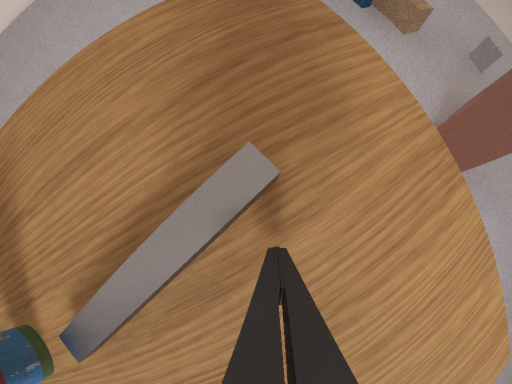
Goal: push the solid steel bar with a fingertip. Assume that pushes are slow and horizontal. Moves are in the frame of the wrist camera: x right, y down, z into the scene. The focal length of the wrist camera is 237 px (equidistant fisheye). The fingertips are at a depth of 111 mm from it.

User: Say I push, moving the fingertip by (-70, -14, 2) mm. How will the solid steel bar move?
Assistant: It slides, and turns counterclockwise by about 25° (seen from above).
